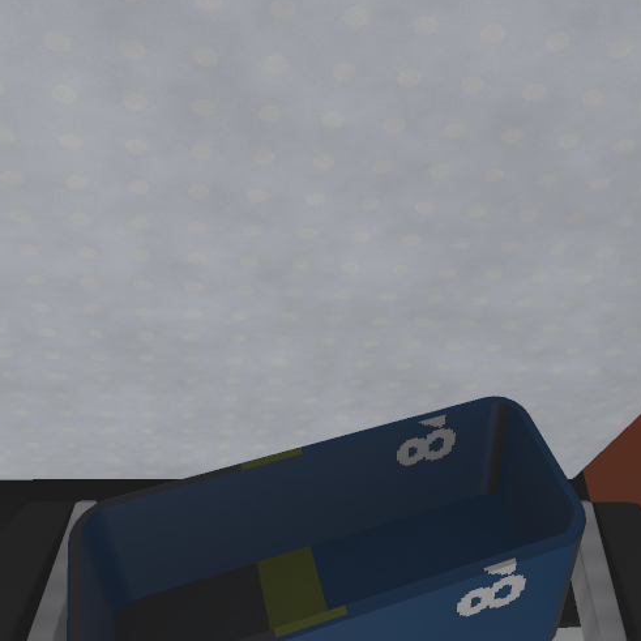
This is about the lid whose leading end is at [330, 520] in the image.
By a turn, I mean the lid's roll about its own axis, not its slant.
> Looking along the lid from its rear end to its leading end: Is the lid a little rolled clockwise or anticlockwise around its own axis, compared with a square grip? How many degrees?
clockwise, 18°
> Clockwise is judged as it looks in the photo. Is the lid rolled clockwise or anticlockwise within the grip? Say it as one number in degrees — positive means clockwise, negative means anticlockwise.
-18
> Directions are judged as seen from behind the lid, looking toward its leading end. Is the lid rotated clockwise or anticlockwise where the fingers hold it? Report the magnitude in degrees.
clockwise, 18°
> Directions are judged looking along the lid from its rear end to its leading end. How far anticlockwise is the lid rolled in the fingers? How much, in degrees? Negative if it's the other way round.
-18
